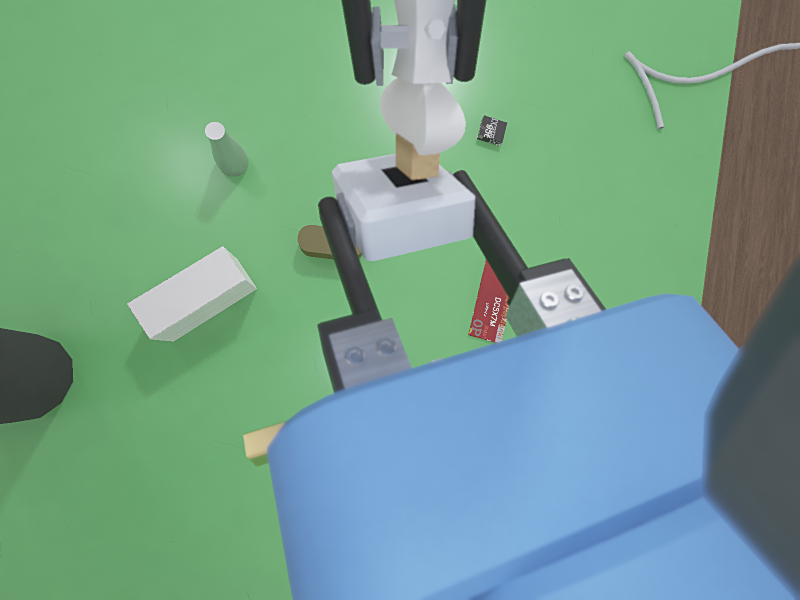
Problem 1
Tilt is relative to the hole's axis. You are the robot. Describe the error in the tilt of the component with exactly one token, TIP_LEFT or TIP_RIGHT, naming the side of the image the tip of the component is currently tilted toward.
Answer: TIP_LEFT
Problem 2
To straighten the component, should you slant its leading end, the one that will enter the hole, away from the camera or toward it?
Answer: away
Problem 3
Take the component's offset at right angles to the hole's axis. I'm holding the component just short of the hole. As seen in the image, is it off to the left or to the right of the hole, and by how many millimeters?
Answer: To the right, 4 mm
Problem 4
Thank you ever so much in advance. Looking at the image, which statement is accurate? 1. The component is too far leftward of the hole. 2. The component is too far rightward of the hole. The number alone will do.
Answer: 2
